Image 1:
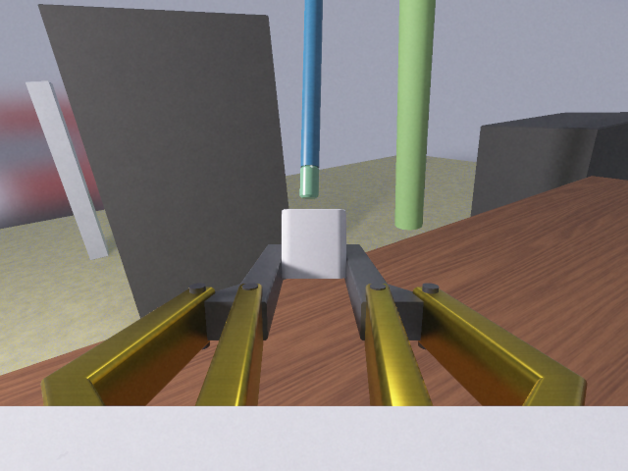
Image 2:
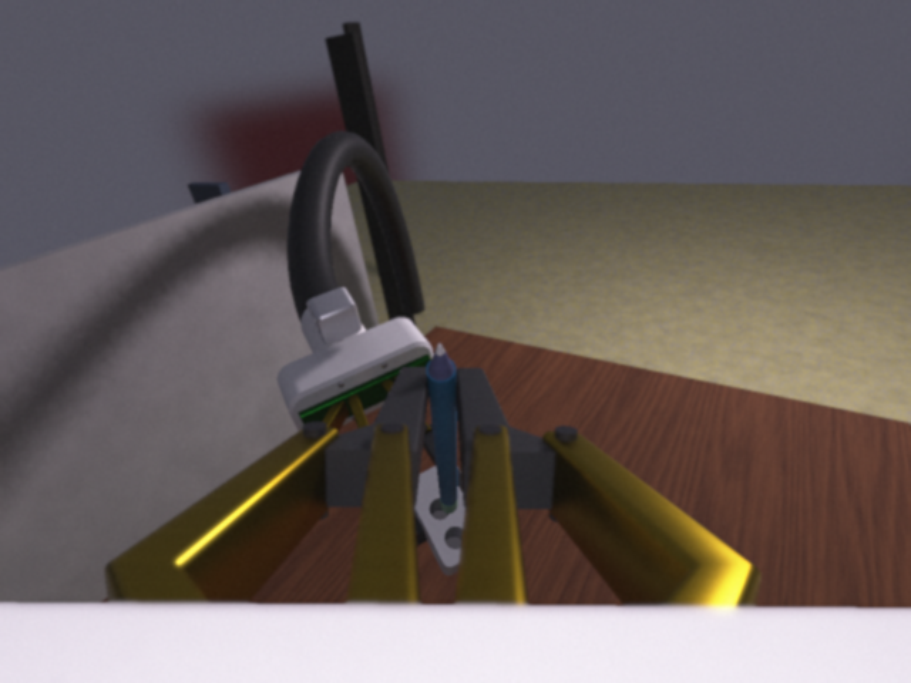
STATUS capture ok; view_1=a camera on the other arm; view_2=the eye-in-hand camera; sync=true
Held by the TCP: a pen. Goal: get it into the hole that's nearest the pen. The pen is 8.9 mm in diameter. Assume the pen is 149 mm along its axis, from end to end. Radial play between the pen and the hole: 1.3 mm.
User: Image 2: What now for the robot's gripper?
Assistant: Swing the pen's back end 2° to the right, pivoting on its leading end. Shift the pen 4.8 mm to the left. Then slide it straight in.
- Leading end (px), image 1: [309, 198]
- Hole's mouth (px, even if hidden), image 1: [317, 216]
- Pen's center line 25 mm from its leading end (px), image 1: [310, 146]
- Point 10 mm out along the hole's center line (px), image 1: [317, 195]
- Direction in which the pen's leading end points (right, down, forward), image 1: [-0.02, 1.00, -0.04]
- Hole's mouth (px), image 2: [440, 508]
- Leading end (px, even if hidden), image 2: [449, 505]
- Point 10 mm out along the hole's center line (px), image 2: [440, 503]
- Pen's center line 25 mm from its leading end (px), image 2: [448, 490]
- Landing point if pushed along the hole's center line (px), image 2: [448, 510]
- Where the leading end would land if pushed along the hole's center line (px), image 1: [309, 217]

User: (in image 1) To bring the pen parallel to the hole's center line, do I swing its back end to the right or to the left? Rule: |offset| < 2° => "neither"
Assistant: neither

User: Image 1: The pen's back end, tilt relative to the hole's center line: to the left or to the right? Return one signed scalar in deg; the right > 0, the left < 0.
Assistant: 1
